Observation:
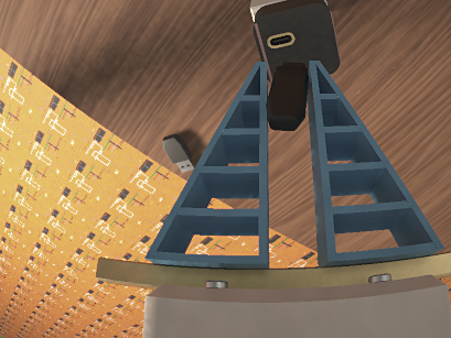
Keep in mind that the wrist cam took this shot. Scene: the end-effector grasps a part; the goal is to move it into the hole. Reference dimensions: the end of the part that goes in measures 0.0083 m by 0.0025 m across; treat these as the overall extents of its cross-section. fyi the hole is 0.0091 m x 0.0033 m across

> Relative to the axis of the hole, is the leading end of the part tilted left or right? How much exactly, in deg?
right, 8 deg

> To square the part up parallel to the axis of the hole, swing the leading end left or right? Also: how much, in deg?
left, 8 deg

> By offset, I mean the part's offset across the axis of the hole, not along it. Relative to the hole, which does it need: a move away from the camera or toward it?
toward

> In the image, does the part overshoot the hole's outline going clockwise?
Yes.

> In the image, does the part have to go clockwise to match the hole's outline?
No.

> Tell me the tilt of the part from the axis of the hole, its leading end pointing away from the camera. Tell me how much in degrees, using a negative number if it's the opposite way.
-1

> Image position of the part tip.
(293, 65)

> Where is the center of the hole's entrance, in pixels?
(281, 40)

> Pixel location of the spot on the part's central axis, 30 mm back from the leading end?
(285, 112)

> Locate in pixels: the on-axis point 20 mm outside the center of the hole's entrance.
(282, 59)

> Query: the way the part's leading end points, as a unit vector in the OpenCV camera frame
[0.14, -0.49, 0.86]

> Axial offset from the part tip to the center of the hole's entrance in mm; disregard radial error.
24 mm

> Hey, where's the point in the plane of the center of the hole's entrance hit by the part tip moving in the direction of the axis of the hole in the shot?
(290, 41)

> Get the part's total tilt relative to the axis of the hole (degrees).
8 deg
